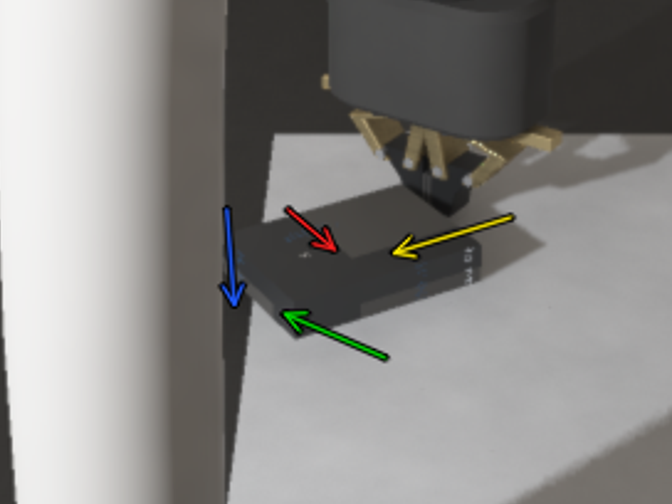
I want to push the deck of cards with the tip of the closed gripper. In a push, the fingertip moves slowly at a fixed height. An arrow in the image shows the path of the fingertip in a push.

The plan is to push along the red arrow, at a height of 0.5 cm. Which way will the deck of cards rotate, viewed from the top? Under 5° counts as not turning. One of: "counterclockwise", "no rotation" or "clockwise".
no rotation
